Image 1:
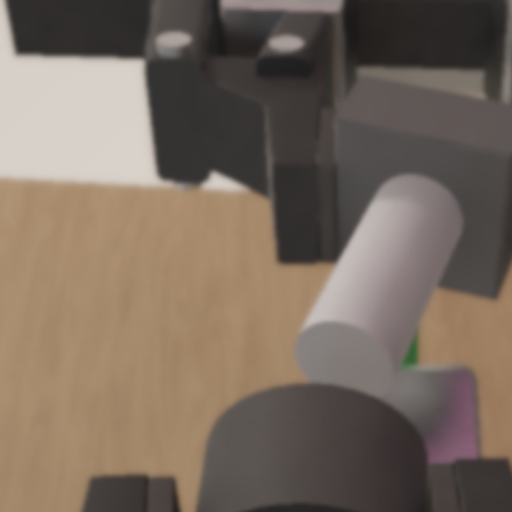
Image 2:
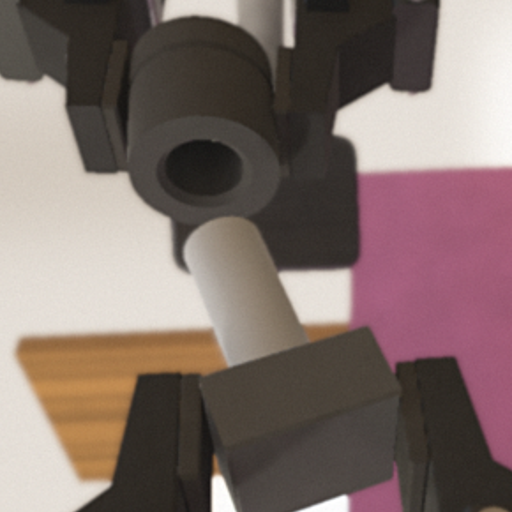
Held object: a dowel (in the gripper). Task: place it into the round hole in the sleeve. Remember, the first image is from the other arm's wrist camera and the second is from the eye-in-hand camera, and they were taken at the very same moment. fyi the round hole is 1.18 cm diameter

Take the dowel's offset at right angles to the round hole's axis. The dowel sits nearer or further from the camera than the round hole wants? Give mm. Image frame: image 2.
Further, 1 mm.

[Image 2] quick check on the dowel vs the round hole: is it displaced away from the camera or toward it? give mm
away from the camera, 1 mm

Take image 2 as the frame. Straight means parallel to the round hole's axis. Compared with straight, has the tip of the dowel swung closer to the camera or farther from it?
farther

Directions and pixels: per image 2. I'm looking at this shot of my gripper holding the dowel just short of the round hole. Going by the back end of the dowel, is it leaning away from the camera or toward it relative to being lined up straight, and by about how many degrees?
Toward the camera, 3°

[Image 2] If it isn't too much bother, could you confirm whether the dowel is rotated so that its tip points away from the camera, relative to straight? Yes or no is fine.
Yes

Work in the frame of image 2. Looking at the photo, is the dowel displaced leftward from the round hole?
No

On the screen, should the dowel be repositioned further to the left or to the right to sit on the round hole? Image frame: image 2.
It should be repositioned further to the left.

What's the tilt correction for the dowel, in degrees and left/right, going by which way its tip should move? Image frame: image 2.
16° right

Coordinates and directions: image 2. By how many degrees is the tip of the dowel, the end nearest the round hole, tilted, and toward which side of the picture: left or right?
16° to the left
